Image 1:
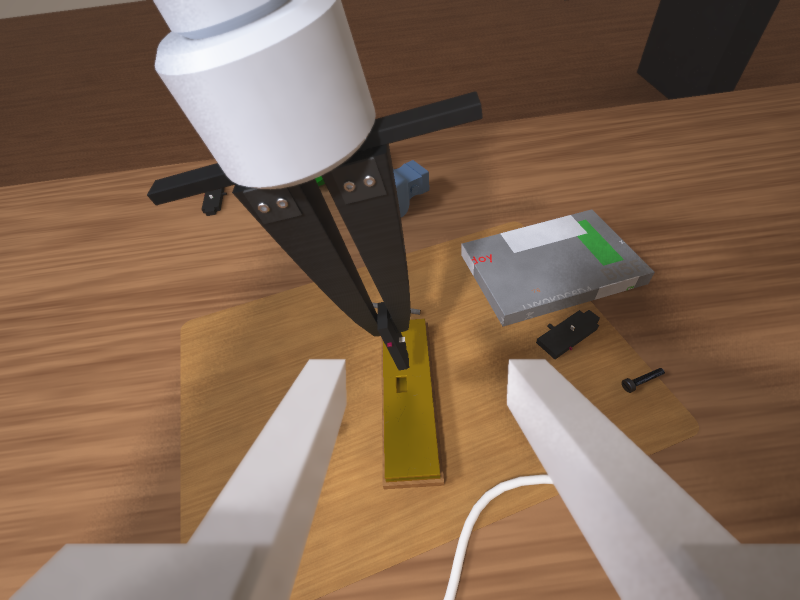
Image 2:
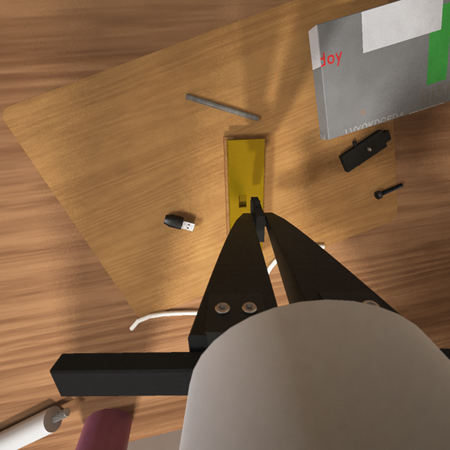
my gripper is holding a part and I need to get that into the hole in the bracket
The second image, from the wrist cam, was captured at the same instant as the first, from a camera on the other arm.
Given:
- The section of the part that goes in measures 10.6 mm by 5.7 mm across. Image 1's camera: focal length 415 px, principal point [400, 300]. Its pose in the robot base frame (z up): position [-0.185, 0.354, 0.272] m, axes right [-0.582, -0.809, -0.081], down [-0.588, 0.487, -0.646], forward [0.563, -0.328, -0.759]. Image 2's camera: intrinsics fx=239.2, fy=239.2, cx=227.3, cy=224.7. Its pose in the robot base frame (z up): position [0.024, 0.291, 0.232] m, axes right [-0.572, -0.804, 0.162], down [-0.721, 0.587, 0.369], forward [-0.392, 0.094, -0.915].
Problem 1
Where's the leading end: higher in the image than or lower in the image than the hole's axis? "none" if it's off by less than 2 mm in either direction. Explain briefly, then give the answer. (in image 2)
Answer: Leading end at [253, 205], hole at [243, 201]
Gap along the axis ≈ 23.7 mm
Pushed straight in, it lands at [247, 198]
Its miss has a component of 2.9 px toward the top of the picture
Scale that way ≈ 1.01 px/mm
Offset = 2.9 / 1.01 = 2.9 mm
Final answer: Higher

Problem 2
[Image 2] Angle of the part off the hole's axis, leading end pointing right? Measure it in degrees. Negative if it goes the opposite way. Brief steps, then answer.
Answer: Leading end at [253, 205]
50 mm back along its center line: [260, 228]
If it were straight, that would be at [272, 227]
The difference has a component of 12.4 px left
At about 1.42 px/mm, that's 12.4 / 1.42 = 8.7 mm
Its back end leans asin(8.7 / 50) = 10° that way, so its leading end points right
Final answer: 10

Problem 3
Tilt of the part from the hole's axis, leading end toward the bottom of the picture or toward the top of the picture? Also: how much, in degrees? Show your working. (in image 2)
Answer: Leading end at [253, 205]
50 mm back along its center line: [260, 228]
If it were straight, that would be at [272, 227]
The difference has a component of 0.8 px toward the bottom of the picture
At about 1.36 px/mm, that's 0.8 / 1.36 = 0.6 mm
Its back end leans asin(0.6 / 50) = 1° that way, so its leading end points toward the top of the picture
Final answer: 1° up

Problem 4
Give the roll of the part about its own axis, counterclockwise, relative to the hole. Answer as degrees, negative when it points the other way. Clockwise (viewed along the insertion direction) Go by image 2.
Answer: 0
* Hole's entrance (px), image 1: [401, 383]
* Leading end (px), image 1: [404, 362]
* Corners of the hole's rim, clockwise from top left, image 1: [396, 376], [406, 375], [407, 391], [396, 392]
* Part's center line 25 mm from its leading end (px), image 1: [394, 341]
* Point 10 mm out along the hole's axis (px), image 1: [400, 376]
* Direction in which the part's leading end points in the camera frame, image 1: [0.25, 0.62, 0.74]
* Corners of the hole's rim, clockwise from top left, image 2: [239, 195], [246, 194], [246, 206], [239, 207]
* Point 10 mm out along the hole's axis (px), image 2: [245, 204]
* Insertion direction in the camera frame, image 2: [-0.16, -0.37, 0.92]
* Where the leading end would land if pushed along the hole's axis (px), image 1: [407, 380]
